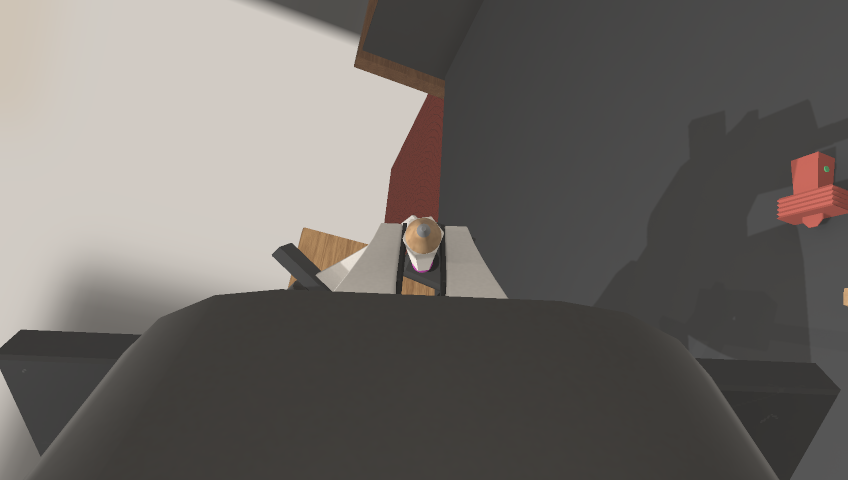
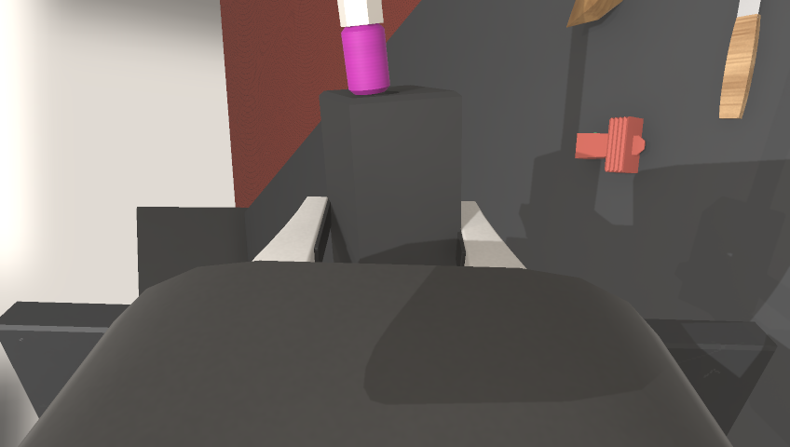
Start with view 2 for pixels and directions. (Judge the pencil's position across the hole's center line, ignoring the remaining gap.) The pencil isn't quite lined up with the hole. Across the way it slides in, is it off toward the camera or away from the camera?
toward
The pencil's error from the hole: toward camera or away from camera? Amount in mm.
Toward camera, 2 mm.
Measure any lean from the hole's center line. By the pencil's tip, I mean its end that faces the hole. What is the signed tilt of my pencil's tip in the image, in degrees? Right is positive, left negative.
4°
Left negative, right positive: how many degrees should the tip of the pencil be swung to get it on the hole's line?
-4°
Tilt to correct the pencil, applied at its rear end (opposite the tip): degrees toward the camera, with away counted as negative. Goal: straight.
-3°
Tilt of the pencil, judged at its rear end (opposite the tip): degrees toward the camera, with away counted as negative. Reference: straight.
3°
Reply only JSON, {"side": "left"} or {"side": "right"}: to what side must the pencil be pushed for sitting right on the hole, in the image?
{"side": "right"}
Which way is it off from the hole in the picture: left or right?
Left
